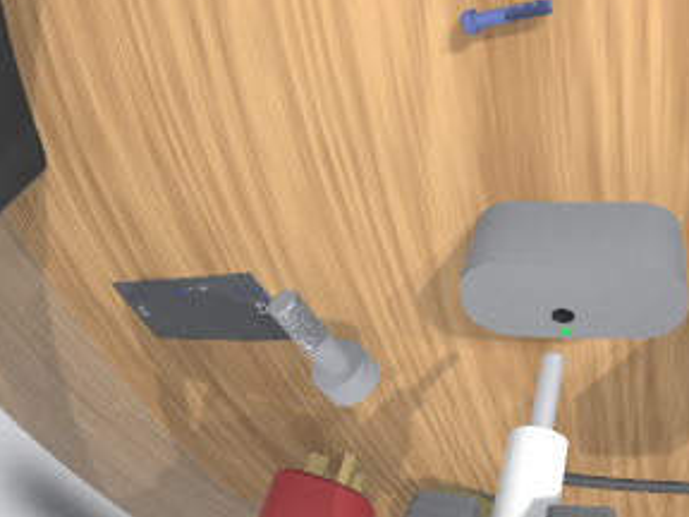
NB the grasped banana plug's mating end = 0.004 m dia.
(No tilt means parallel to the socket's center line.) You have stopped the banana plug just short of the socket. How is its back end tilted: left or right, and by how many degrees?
Left, 3.1°
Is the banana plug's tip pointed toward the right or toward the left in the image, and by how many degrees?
Toward the right, 3.1°
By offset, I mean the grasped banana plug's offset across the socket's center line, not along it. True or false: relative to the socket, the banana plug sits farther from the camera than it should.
False
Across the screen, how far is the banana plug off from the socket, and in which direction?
0.9 mm to the left
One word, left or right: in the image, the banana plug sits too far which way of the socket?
left
